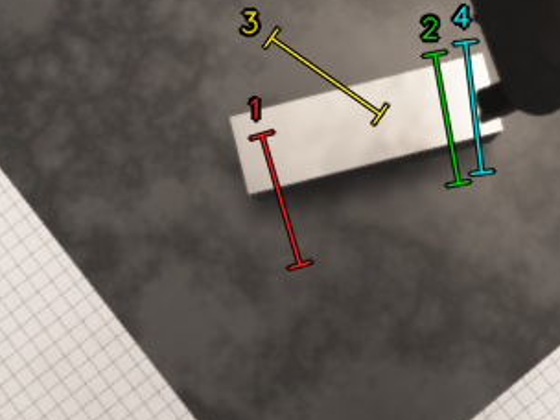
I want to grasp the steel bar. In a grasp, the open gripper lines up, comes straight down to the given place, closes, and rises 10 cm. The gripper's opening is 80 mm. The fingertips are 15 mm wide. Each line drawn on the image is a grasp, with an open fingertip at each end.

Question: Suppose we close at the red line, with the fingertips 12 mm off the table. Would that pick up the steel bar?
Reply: No.
